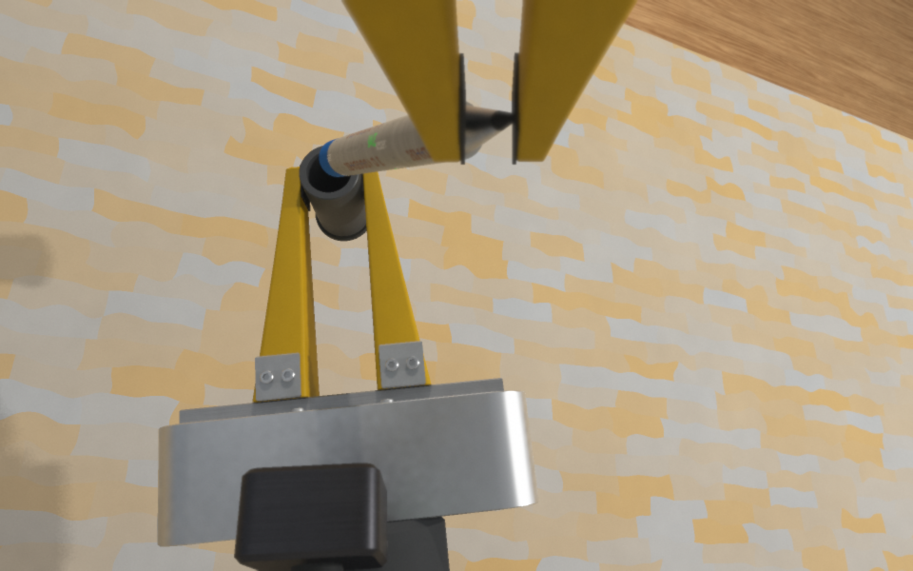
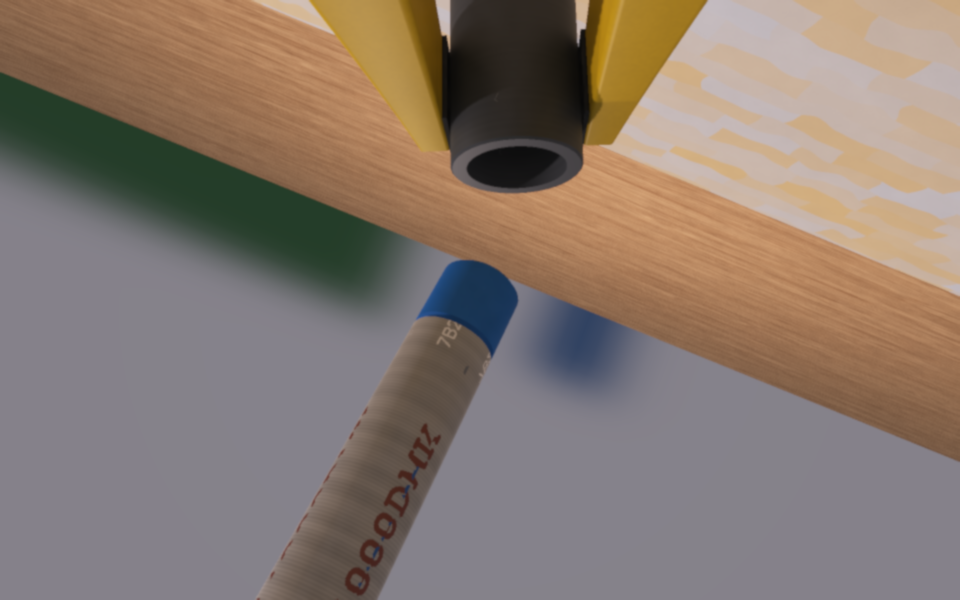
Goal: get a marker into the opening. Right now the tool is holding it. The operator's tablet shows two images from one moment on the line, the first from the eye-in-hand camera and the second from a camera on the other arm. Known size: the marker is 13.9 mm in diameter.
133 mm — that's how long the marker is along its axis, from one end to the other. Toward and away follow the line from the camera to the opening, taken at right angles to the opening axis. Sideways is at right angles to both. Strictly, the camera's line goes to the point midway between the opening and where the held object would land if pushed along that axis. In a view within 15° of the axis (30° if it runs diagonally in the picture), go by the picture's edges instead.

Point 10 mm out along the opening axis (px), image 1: (324, 160)
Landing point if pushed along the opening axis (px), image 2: (481, 155)
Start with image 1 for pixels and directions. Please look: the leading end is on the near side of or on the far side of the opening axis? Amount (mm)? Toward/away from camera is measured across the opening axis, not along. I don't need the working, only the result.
Near side, 7.8 mm
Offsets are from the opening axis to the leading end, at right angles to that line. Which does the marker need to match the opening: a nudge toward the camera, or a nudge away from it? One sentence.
It needs a nudge away from the camera.
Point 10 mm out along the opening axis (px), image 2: (518, 218)
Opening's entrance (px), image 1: (328, 171)
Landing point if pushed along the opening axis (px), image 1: (345, 184)
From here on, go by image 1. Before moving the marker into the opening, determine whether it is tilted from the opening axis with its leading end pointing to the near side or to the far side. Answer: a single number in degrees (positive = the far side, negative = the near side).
+29
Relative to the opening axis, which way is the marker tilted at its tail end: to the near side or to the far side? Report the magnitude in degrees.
Near side, 29°
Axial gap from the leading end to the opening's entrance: 24.0 mm
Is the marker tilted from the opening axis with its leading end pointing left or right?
Left
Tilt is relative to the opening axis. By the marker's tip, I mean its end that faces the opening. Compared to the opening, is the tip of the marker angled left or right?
Left.
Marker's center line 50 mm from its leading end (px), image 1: (379, 148)
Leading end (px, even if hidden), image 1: (336, 158)
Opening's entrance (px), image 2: (516, 168)
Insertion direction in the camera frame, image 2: [-0.01, -0.97, 0.23]
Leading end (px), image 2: (482, 284)
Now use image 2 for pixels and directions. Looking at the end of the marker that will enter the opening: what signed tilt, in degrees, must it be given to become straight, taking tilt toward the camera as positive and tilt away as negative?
24°
